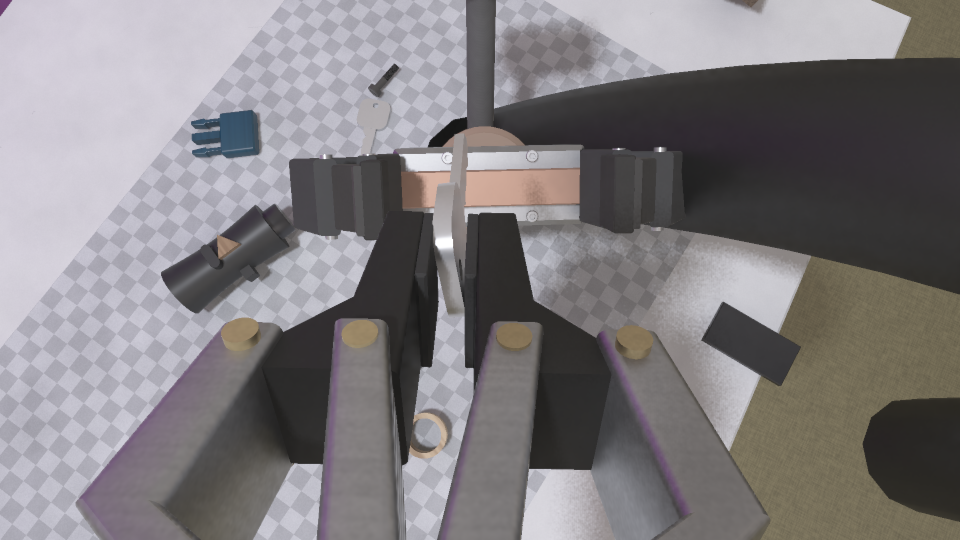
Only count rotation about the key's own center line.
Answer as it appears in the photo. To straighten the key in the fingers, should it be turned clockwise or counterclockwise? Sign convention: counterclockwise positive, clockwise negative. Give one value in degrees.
-8
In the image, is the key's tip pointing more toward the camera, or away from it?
away
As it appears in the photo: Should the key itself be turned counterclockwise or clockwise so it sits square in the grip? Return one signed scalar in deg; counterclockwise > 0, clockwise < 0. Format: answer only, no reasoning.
-8
